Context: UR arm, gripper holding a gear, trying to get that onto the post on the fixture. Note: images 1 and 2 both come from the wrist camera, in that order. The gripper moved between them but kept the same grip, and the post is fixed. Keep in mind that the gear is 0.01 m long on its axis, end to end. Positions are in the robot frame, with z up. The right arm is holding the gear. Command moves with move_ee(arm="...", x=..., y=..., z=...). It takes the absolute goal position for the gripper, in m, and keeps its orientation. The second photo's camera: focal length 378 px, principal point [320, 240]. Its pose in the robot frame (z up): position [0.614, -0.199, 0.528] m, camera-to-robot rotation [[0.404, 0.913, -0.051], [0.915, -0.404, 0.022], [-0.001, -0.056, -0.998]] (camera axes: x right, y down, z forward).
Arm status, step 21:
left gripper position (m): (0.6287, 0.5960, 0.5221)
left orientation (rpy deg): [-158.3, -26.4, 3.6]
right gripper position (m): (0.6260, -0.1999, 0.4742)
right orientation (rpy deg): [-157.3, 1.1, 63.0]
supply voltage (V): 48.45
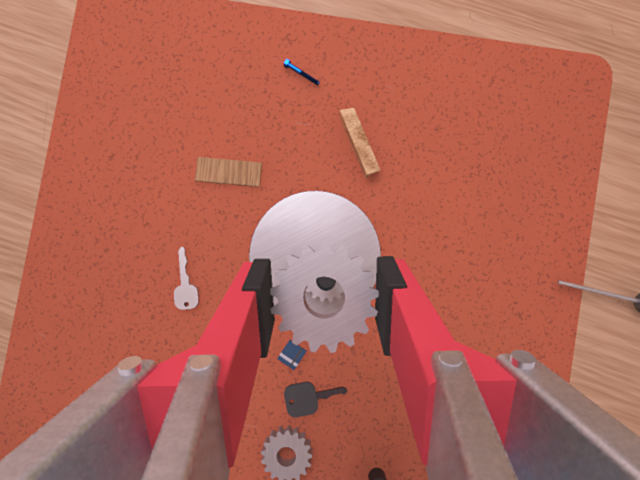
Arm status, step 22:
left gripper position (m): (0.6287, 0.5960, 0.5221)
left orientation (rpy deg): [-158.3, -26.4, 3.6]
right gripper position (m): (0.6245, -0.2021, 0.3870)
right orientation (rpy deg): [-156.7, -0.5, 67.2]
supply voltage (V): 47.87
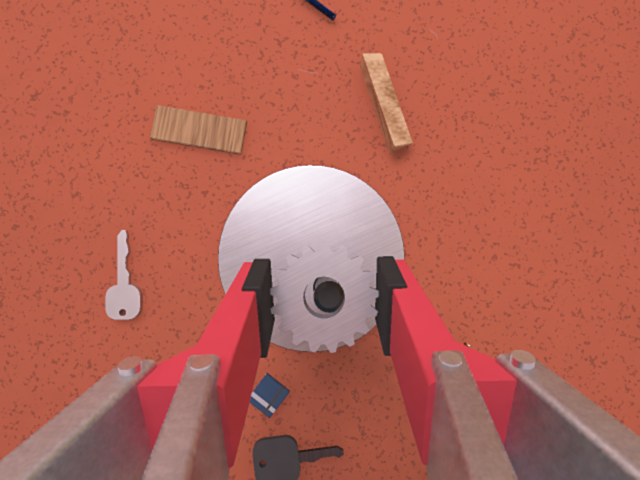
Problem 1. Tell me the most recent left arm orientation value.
[-158.3, -26.4, 3.6]

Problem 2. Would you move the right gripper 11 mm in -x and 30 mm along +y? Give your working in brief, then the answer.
Now at (0.6245, -0.2021, 0.3870)
Move by (-0.0110, 0.0300, 0.0000)
x: 0.6245 - 0.0110 = 0.6135
y: -0.2021 + 0.0300 = -0.1721
z: 0.3870 + 0.0000 = 0.3870
Answer: move_ee(arm="right", x=0.6135, y=-0.1721, z=0.3870)
